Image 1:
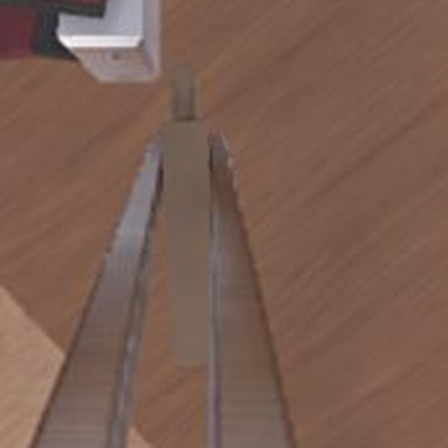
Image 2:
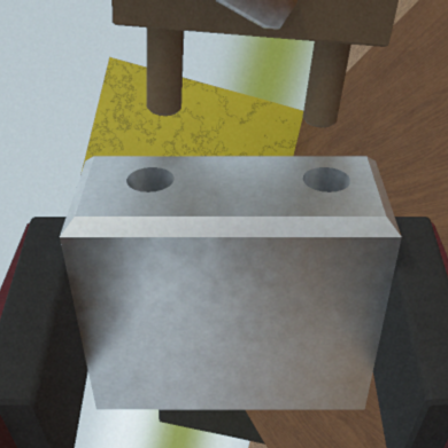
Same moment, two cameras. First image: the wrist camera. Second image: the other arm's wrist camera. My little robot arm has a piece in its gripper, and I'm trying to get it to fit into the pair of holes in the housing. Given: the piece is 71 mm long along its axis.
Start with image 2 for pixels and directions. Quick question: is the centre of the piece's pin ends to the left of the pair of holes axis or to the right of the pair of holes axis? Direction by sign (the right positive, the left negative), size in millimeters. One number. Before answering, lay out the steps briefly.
Tip at (242, 116), pair of holes at (238, 179)
Gap along the axis ≈ 1.3 mm
Pushed straight in, it lands at (241, 124)
Its miss has a component of 2.8 px to the right
Scale that way ≈ 6.76 px/mm
Offset = 2.8 / 6.76 = 0.4 mm
Answer: 0.4

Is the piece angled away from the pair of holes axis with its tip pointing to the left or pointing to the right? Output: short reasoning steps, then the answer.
Tip at (242, 116)
10 mm back along its center line: (248, 52)
If it were straight, that would be at (242, 53)
The difference has a component of 5.3 px to the right
At about 6.82 px/mm, that's 5.3 / 6.82 = 0.8 mm
Its rear end leans asin(0.8 / 10) = 5° that way, so its tip points to the left
Answer: Left

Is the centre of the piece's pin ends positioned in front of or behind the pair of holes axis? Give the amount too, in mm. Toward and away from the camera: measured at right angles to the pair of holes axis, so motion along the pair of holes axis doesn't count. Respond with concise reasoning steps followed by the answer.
Image 2: tip at (242, 116), pair of holes at (238, 179)
Image 1: tip at (183, 72), pair of holes at (120, 67)
Let g be the gap along the axis, d the offset away from image 2's camera, and s the offset to the right in image 2
s ≈ 0.4 mm
In image 2 it looks 9.8 mm out along the axis: 0.85 g + 0.52 d = 9.8
In image 1 it looks 16.5 mm across the axis (right is positive): 0.99 d + 0.14 s = 16.5
Solving: g = 1.4 mm, d = 16.6 mm
Answer: Behind, 16.6 mm

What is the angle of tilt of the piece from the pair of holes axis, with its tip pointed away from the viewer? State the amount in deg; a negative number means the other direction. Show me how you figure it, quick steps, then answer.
If it were straight, the piece would be seen about 64° from end-on
It's seen about 67° from end-on
Its rear end leans 67 - 64 = 3° away from the viewer, so its tip points toward the viewer
Answer: -3

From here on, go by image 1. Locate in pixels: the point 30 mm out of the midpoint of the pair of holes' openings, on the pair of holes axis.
(119, 180)

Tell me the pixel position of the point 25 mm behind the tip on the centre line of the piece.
(188, 166)

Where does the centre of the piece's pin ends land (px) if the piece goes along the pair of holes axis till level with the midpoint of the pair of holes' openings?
(183, 67)

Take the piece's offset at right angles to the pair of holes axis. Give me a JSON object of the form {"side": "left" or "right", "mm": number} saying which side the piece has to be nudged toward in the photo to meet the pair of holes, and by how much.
{"side": "left", "mm": 16.6}

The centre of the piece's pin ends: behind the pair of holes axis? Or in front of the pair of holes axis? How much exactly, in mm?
In front, 1.0 mm

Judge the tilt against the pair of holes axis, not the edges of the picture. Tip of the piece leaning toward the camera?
Yes

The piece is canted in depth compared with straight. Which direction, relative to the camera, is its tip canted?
Toward the camera

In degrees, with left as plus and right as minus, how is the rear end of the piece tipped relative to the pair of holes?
-4°

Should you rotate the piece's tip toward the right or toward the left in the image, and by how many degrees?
Toward the right, 4°
